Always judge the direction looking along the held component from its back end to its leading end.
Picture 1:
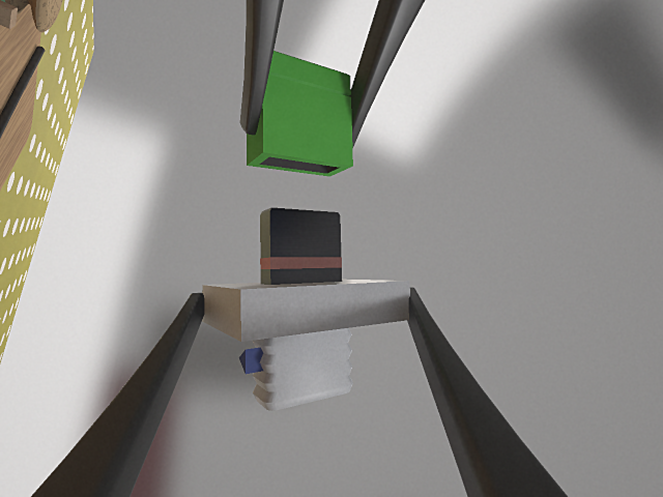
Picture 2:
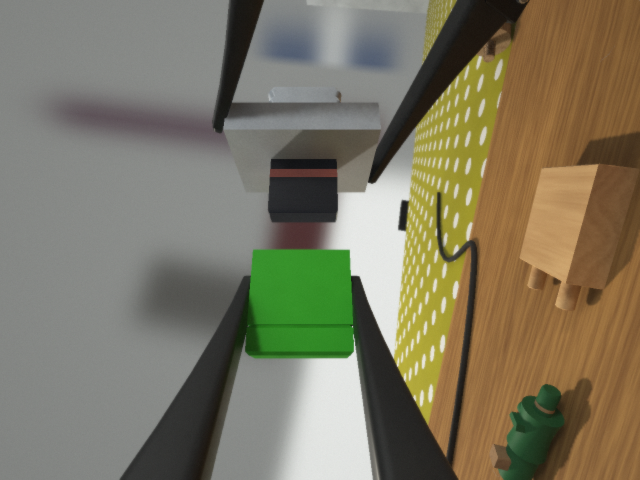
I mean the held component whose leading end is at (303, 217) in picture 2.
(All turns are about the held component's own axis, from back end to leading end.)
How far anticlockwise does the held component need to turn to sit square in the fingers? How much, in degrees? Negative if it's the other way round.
30
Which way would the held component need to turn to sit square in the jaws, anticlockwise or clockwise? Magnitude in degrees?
Anticlockwise, 30°
